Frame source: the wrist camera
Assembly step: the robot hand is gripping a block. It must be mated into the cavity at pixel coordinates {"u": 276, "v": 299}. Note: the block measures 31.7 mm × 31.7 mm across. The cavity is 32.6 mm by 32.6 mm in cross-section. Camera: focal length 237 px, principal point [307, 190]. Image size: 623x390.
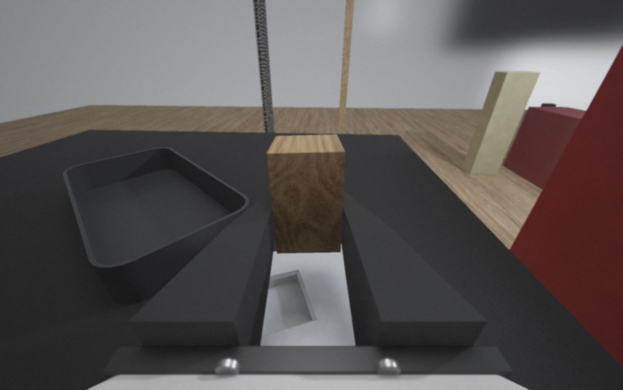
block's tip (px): [308, 234]
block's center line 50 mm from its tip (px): [306, 145]
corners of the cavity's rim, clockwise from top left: [245, 284], [296, 272], [312, 317], [251, 336]
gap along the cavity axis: 37 mm
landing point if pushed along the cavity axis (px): [308, 280]
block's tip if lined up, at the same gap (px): [272, 252]
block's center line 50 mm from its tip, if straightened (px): [308, 147]
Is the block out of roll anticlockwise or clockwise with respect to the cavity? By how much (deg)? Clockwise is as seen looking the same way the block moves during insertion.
clockwise, 17.3°
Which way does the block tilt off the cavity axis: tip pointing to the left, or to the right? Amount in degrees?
right, 1.1°
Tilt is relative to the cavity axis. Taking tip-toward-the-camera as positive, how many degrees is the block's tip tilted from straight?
3.9 degrees
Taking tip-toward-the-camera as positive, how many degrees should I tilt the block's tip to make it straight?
-3.9 degrees
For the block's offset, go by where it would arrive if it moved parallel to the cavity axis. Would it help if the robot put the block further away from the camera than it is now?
No
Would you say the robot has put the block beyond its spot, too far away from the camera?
Yes
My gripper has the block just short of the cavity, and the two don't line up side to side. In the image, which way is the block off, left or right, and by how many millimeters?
Right, 20 mm
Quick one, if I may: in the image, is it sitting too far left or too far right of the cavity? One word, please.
right
